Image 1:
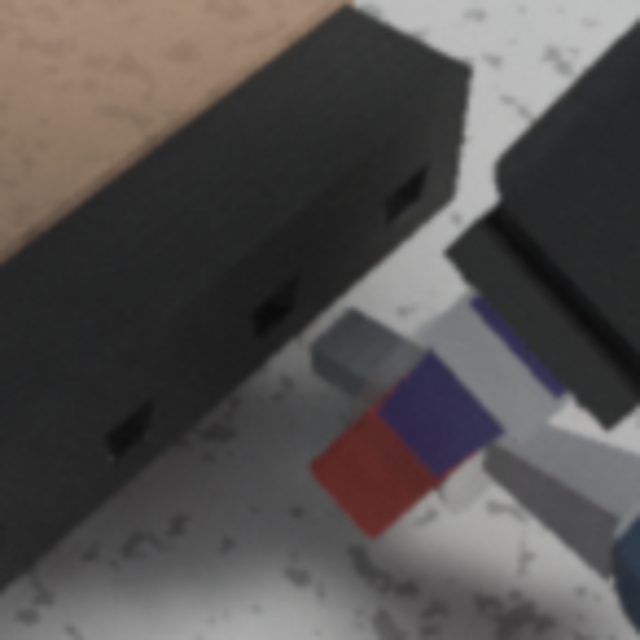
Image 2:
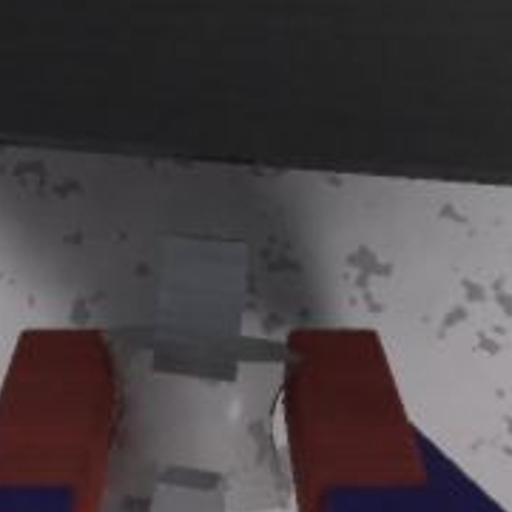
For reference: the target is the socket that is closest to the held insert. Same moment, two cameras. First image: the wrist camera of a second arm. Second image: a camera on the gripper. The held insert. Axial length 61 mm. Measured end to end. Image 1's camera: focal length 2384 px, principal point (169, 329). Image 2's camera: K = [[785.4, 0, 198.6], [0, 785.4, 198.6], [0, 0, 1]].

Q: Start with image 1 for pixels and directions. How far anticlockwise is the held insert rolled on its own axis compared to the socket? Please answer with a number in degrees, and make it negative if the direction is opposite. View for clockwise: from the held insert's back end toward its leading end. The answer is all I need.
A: 0
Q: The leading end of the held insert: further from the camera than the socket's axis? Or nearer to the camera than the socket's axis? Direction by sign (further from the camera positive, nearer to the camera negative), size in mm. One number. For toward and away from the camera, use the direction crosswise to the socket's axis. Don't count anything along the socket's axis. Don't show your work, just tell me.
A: -0.1
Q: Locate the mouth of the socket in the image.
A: (276, 309)
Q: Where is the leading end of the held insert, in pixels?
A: (329, 341)
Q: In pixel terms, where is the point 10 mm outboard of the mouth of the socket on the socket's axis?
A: (342, 348)
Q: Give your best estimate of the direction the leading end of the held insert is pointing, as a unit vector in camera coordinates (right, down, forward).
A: [-0.76, -0.46, 0.45]
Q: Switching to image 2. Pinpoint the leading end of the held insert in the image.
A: (212, 238)
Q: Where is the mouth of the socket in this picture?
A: (220, 159)
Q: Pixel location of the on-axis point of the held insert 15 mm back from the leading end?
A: (198, 385)
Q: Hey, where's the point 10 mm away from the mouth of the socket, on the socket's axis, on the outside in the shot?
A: (211, 257)
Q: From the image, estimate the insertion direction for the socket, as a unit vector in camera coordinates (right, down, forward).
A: [0.09, -1.00, 0.00]
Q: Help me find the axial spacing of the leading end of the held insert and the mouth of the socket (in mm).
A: 8.1
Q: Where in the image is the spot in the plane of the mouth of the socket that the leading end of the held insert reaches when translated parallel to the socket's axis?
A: (219, 159)
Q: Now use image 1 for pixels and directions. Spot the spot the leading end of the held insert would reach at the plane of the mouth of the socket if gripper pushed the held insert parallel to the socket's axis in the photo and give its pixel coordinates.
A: (275, 309)
